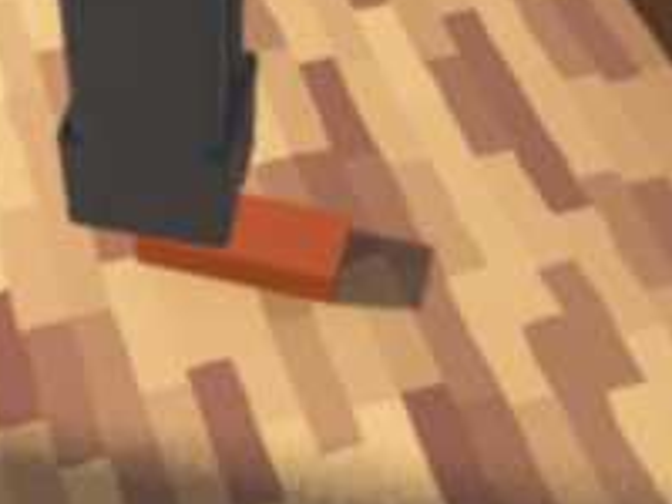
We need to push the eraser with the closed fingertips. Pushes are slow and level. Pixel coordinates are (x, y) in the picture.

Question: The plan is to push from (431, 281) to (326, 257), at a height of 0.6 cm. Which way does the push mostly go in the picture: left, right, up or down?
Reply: left

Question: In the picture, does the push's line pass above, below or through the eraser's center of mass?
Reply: Through it

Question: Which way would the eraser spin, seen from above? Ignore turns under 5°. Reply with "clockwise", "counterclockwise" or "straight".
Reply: straight
